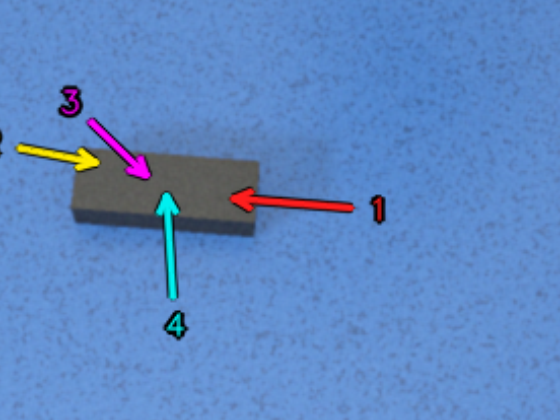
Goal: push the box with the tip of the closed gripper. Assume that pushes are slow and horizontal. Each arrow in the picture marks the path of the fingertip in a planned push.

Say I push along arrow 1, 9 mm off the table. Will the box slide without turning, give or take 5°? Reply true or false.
true
